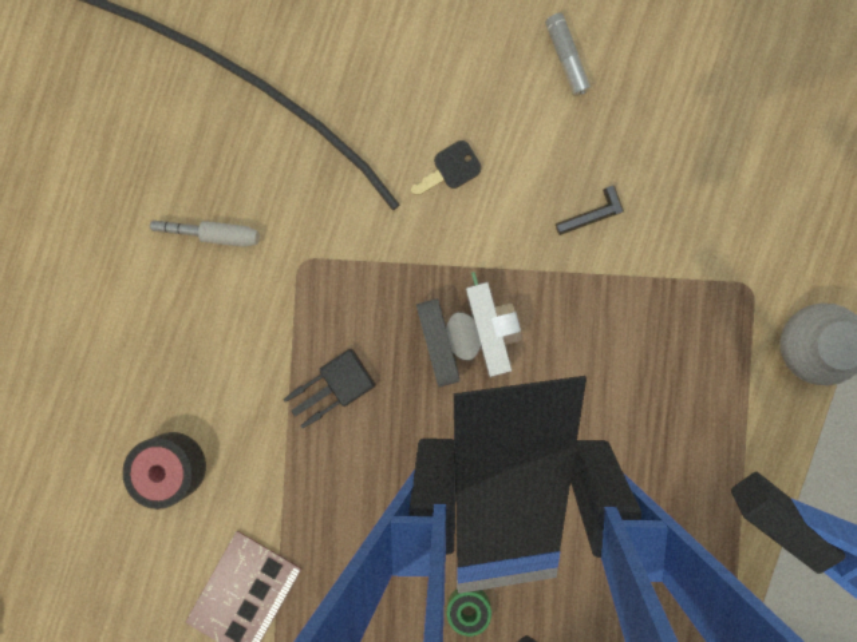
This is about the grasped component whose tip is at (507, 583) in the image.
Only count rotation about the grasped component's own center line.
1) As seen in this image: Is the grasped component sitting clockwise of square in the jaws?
no

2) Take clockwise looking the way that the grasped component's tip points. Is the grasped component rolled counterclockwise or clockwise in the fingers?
counterclockwise
